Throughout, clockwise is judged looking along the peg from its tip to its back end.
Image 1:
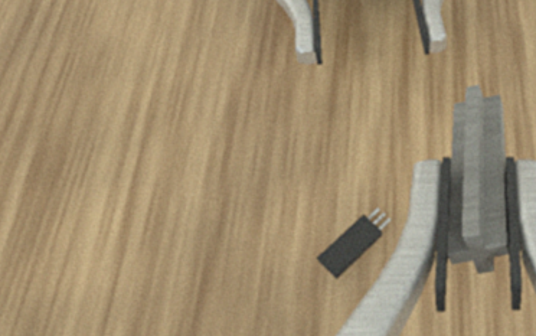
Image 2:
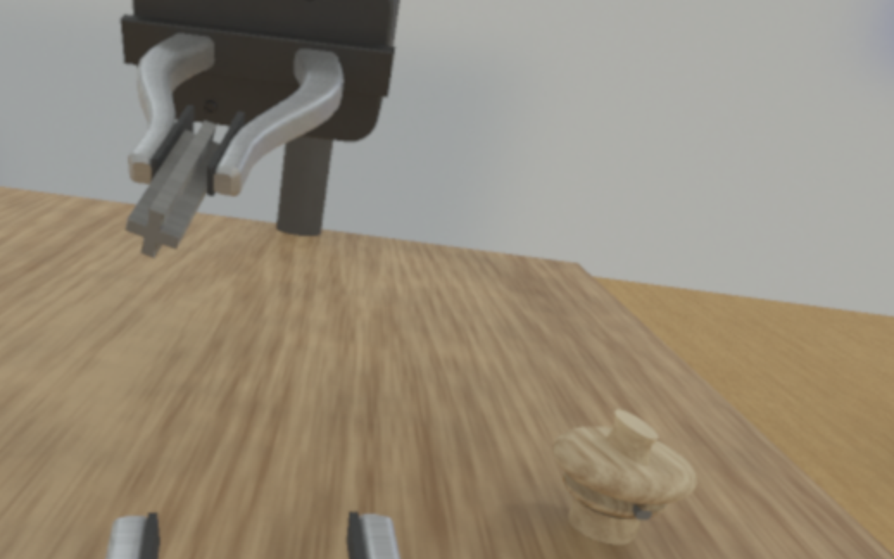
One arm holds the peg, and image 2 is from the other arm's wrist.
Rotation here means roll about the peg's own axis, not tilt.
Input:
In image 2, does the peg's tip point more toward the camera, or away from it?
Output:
toward
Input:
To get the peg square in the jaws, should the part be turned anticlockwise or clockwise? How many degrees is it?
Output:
anticlockwise, 14°
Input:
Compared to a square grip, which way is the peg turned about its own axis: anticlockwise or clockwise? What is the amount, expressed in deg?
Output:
clockwise, 14°
